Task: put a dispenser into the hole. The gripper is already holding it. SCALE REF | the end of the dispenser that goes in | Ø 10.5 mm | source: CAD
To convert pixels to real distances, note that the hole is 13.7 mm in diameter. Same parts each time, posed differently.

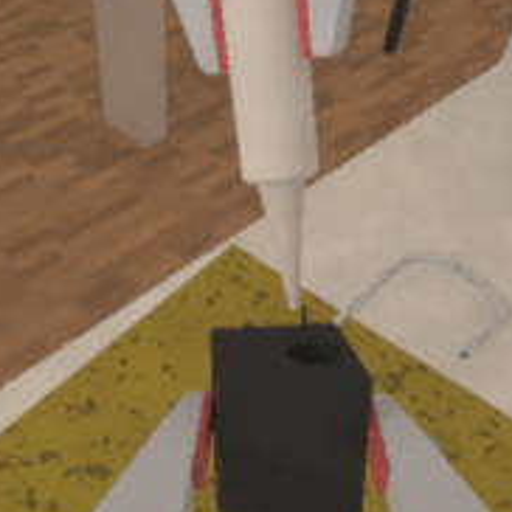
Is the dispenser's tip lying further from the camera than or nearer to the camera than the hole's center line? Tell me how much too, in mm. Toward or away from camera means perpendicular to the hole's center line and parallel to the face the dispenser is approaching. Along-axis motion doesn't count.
2.0 mm further
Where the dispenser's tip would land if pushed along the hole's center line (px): [293, 348]

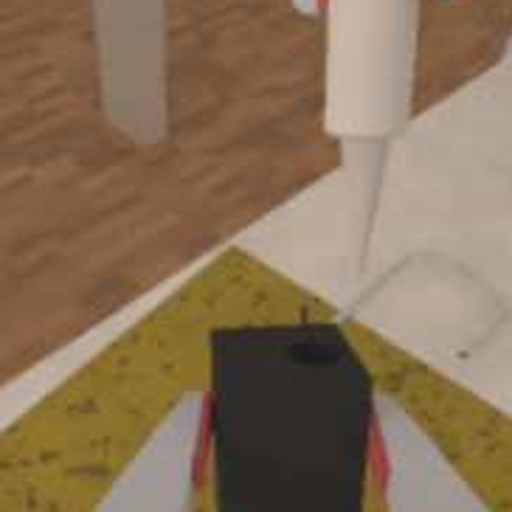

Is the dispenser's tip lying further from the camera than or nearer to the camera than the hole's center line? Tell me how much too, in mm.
0.3 mm nearer
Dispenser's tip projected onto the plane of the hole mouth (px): [352, 355]

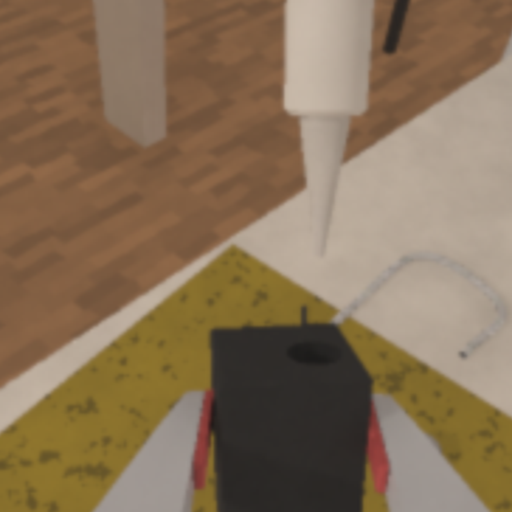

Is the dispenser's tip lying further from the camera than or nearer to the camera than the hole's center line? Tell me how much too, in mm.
0.0 mm
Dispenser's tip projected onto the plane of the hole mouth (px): [314, 352]

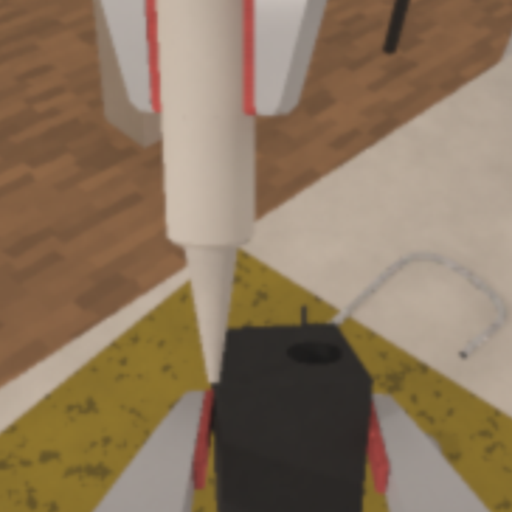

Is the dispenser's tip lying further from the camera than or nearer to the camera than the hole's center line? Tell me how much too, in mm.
20.3 mm nearer
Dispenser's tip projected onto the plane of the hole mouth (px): [214, 390]

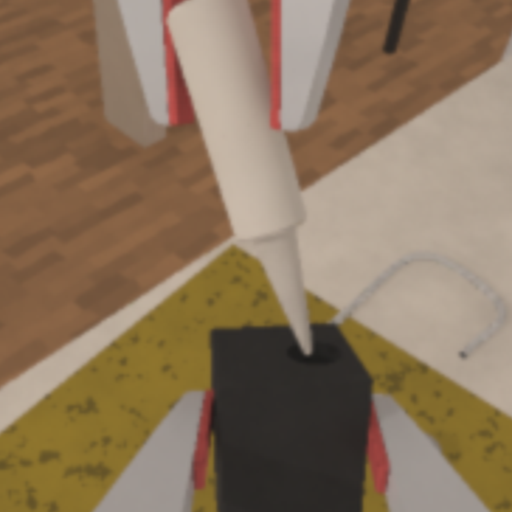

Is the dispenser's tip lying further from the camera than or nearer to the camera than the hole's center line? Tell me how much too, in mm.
1.0 mm nearer
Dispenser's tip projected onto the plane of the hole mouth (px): [308, 354]

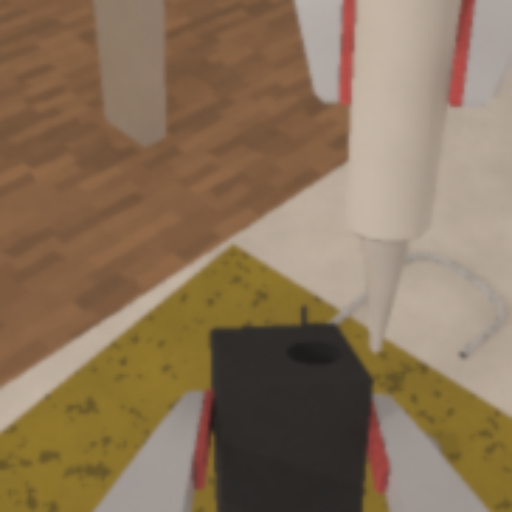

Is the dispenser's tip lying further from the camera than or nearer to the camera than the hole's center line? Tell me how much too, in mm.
6.8 mm nearer
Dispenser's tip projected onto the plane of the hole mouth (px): [373, 368]

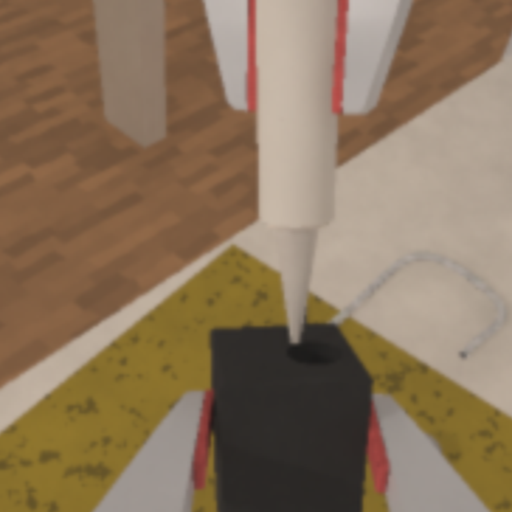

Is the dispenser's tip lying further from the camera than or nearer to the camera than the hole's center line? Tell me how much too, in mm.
4.0 mm further
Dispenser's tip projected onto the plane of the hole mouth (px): [295, 345]

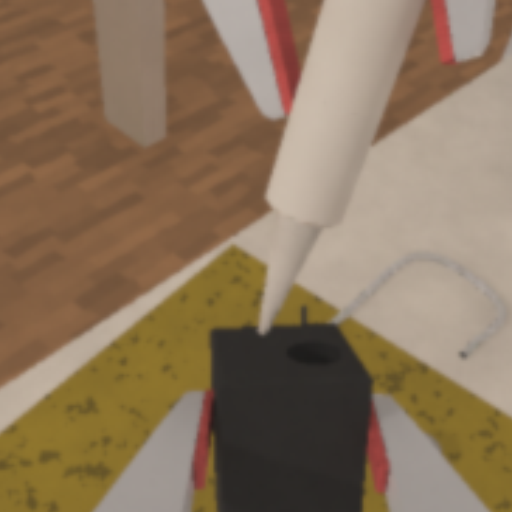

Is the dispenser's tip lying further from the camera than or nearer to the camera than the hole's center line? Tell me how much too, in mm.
4.1 mm nearer
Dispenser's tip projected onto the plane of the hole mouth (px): [262, 358]
